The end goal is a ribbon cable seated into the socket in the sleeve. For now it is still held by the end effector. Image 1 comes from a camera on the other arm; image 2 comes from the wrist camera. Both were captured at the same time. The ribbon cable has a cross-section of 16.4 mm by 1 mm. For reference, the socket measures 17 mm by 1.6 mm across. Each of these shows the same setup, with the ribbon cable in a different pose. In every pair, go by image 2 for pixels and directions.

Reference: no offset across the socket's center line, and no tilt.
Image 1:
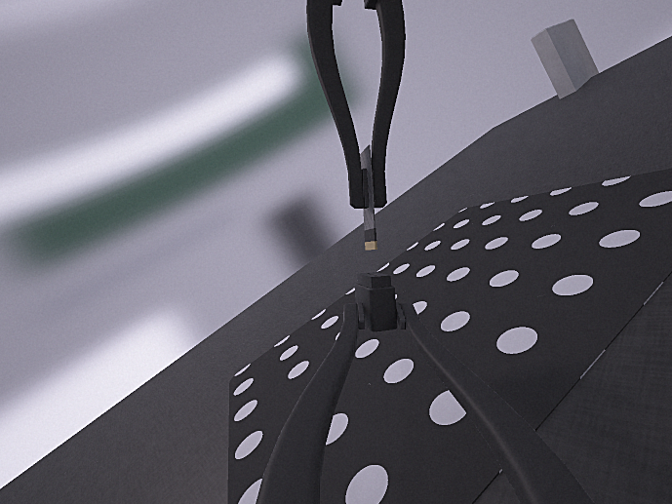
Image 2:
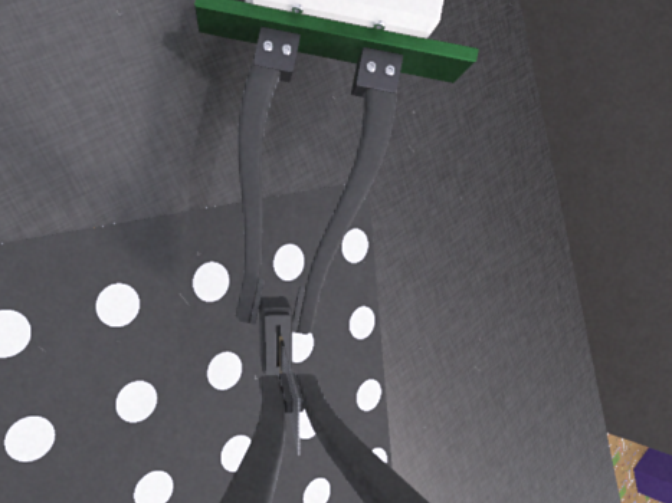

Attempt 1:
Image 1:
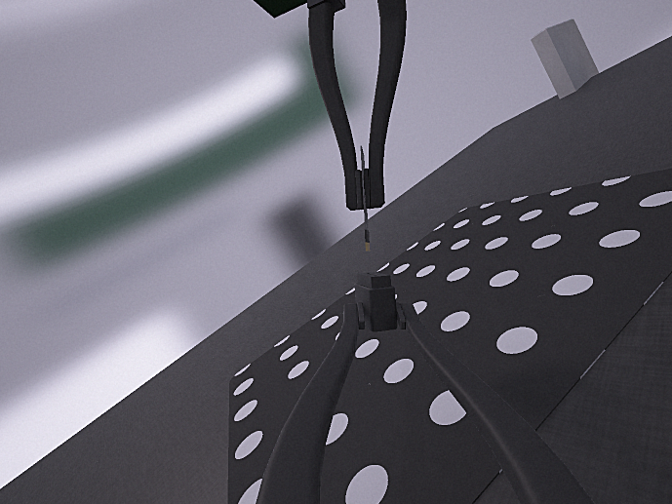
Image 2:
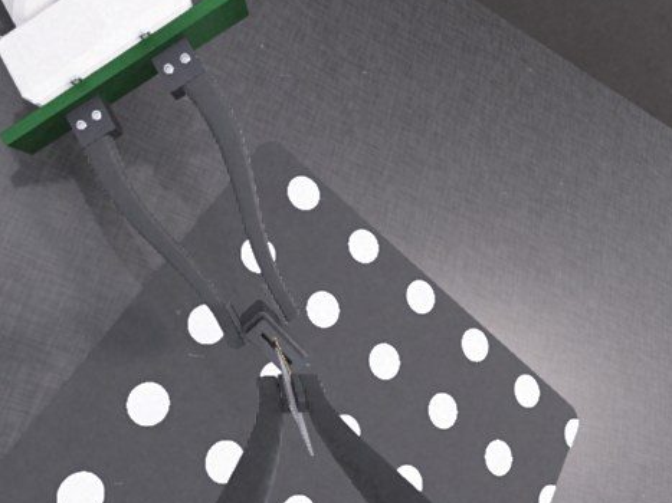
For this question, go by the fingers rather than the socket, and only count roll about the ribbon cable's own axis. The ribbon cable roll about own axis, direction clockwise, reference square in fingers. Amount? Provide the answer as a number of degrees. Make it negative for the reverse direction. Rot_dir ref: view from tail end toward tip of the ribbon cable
-21

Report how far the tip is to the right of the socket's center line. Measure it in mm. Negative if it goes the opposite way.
+1.3

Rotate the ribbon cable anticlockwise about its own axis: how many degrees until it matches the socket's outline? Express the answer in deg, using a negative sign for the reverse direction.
+20

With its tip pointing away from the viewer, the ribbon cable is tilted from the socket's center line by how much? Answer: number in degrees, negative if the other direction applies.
-1
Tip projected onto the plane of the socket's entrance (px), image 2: (278, 344)
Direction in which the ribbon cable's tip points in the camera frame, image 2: [-0.02, -0.23, 0.97]

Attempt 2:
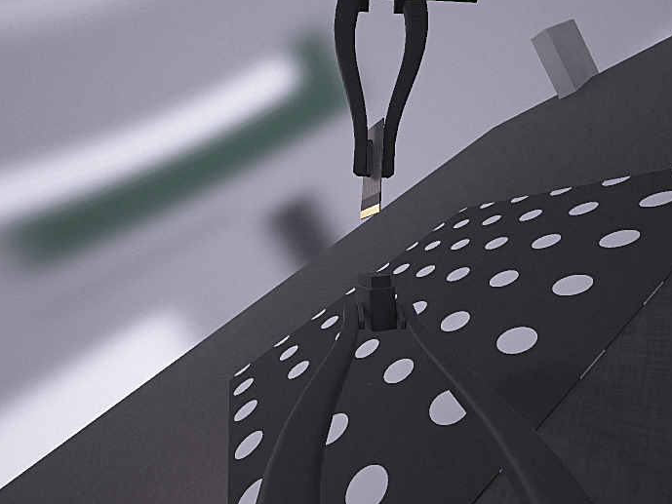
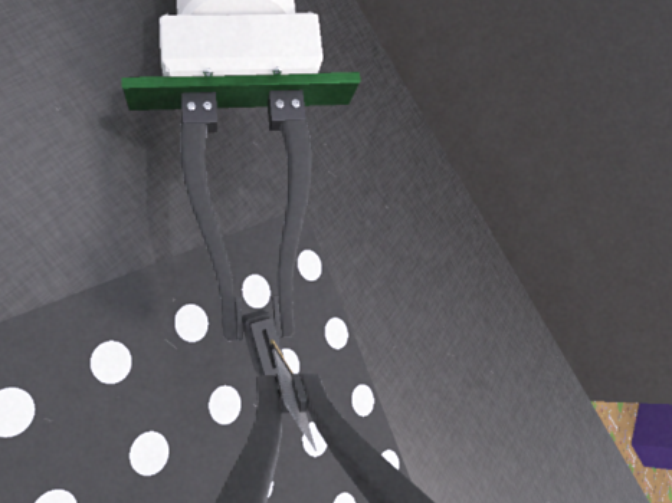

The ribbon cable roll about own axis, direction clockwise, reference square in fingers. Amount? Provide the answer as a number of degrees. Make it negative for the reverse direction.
-30

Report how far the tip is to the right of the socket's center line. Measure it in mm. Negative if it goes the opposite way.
-0.5

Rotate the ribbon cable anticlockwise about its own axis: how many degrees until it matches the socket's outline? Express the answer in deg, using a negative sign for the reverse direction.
-16

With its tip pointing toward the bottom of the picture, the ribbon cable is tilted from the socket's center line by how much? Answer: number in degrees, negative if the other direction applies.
-11
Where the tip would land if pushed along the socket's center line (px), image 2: (268, 345)
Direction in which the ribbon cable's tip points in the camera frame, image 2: [-0.01, -0.20, 0.98]
